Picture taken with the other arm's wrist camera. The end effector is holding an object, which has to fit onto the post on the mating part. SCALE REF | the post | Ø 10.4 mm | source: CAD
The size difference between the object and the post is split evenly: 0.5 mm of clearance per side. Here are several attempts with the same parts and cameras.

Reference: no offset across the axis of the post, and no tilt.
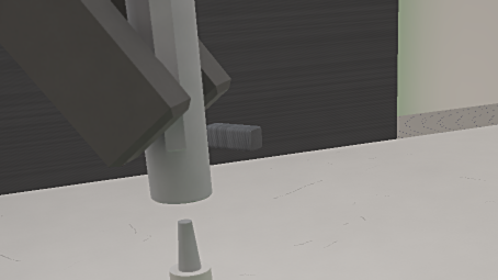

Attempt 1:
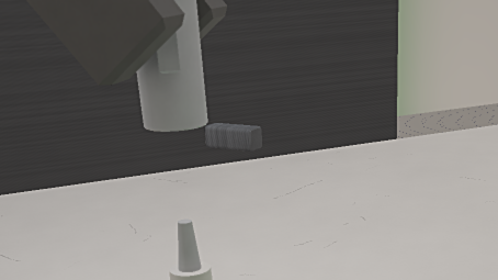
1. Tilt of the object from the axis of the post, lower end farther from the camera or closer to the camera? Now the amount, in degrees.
Farther, 0.1°
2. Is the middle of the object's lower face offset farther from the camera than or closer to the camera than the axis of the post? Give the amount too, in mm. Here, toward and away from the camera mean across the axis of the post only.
0 mm

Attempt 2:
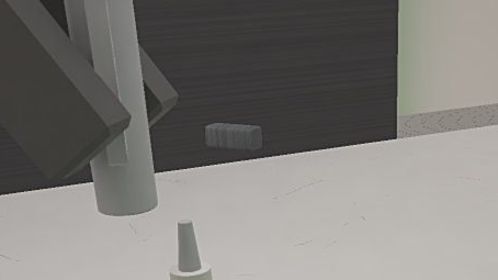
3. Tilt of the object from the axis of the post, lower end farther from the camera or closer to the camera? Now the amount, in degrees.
0.0°
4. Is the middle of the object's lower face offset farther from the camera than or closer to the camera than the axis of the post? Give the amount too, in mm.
Farther, 6 mm

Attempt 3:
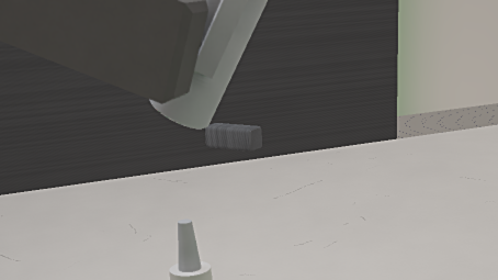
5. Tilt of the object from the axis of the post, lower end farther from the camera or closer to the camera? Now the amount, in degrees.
Farther, 13.9°
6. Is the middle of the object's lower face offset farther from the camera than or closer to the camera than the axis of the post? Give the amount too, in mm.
Closer, 1 mm

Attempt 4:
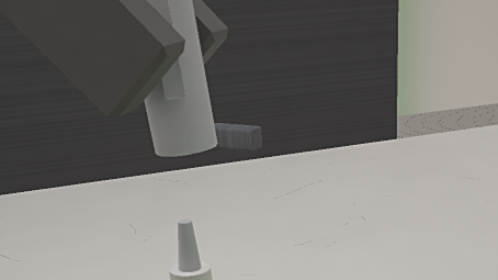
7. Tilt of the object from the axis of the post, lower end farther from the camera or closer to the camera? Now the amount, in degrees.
Closer, 2.0°
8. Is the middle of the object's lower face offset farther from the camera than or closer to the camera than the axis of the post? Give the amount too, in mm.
0 mm

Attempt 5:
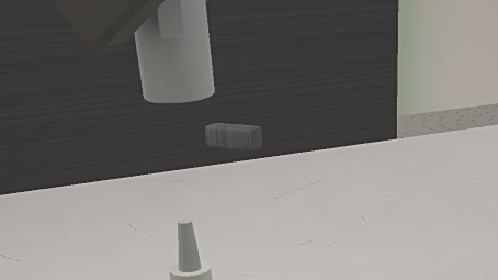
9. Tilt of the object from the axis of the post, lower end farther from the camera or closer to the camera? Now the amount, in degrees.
Farther, 2.7°
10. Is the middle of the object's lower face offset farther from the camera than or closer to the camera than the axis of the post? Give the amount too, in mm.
Closer, 14 mm

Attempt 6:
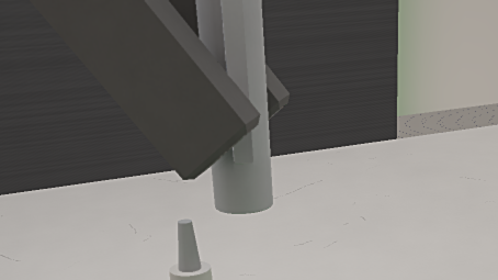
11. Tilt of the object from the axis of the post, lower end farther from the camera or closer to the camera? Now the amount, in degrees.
0.0°
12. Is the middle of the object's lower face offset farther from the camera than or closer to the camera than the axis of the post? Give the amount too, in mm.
Farther, 5 mm
